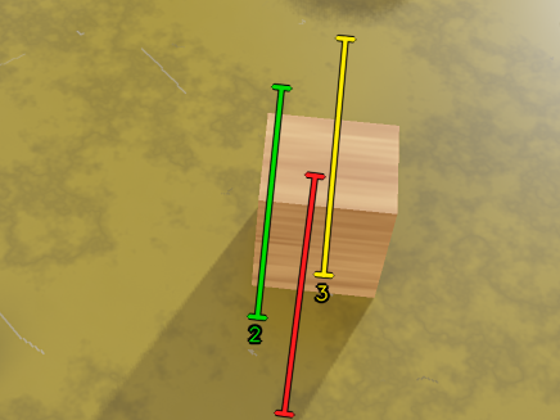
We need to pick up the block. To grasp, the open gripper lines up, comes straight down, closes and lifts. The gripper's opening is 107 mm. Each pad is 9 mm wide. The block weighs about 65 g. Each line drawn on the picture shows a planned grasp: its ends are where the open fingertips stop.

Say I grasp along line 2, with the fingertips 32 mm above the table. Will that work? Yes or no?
Yes
